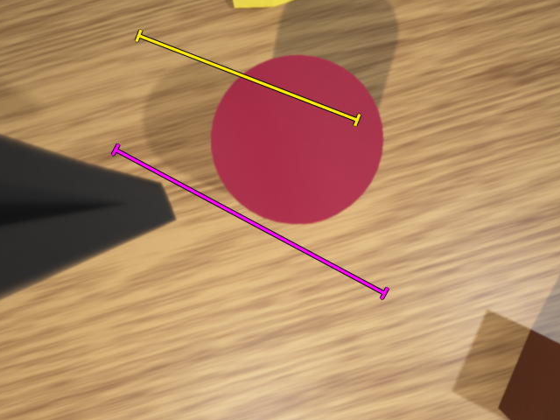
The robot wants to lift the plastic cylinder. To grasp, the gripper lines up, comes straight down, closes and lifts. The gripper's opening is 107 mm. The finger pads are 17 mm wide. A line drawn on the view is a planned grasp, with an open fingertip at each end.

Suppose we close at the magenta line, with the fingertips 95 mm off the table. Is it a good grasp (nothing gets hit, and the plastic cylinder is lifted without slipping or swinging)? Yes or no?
No
